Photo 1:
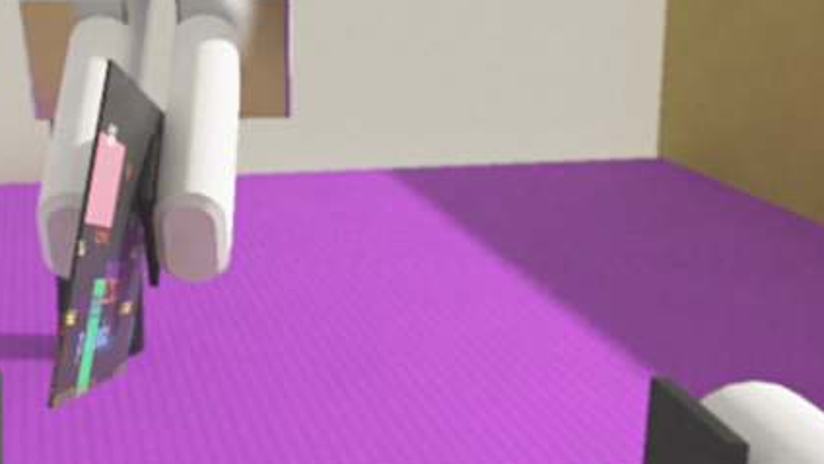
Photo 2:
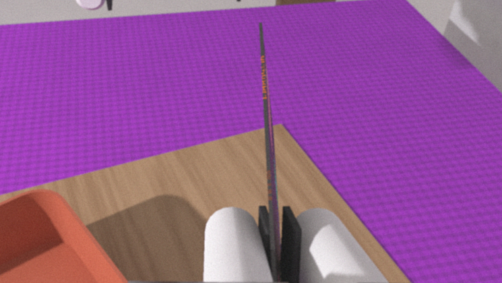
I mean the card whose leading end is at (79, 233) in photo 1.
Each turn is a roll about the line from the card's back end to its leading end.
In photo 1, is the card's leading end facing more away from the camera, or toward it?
Toward
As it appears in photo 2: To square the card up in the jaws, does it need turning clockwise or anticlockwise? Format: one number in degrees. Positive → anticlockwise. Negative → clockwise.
-10
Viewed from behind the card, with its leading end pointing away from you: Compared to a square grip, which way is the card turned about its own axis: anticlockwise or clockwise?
Anticlockwise
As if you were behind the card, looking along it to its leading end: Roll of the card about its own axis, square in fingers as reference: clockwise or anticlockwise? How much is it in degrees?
Anticlockwise, 10°
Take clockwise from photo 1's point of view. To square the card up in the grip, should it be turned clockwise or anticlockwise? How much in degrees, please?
Anticlockwise, 10°
